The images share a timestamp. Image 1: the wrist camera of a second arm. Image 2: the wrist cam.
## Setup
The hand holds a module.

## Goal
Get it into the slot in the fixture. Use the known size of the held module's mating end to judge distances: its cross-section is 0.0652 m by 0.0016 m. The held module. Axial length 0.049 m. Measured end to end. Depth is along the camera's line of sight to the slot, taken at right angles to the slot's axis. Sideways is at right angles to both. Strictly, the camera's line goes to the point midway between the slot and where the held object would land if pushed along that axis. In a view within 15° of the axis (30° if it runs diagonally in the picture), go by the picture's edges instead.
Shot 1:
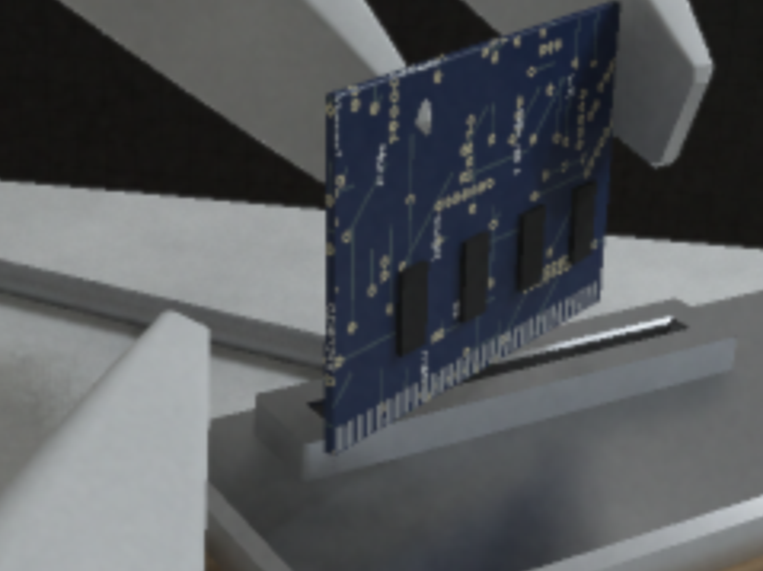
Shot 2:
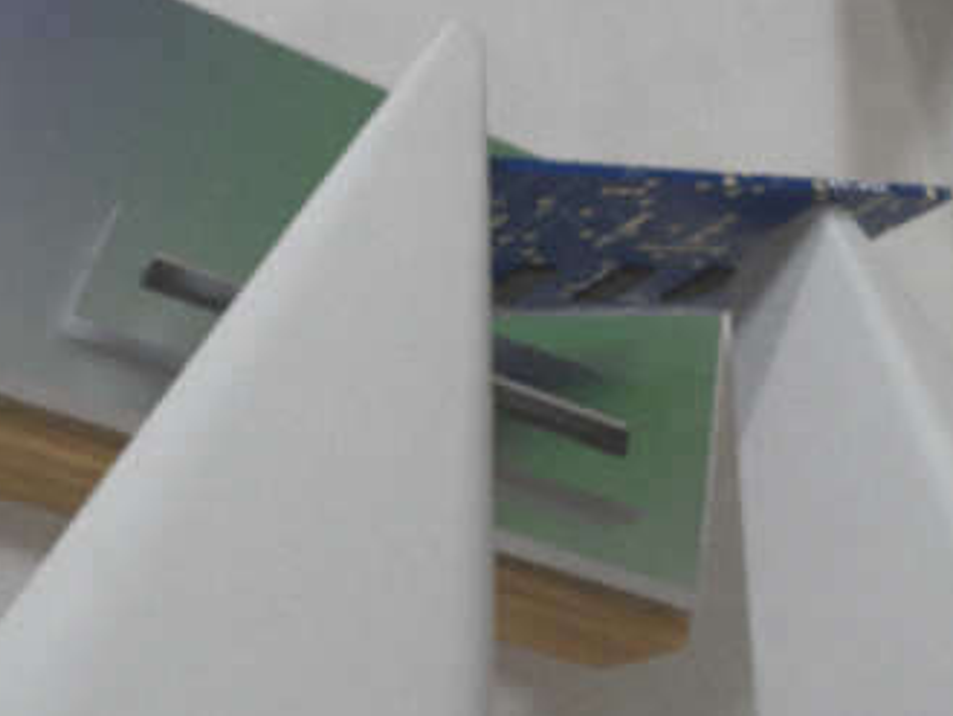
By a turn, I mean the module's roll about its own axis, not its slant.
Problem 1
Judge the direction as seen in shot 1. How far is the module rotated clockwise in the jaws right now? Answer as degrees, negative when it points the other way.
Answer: -21
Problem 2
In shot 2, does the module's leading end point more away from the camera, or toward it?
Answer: Away
